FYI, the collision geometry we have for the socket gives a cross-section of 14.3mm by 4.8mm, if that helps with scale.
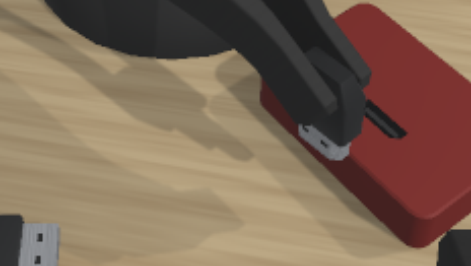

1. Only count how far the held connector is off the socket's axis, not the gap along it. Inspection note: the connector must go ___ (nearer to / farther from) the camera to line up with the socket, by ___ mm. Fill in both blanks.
Farther from, 16.4 mm
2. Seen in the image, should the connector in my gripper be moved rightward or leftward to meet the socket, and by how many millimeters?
Rightward, 13.9 mm
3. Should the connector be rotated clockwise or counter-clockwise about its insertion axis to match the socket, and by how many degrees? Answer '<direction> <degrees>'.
clockwise 4
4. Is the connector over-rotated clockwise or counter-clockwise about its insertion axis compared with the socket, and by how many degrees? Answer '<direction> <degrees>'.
counter-clockwise 4
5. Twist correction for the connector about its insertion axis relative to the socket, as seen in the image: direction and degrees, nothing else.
clockwise 4°
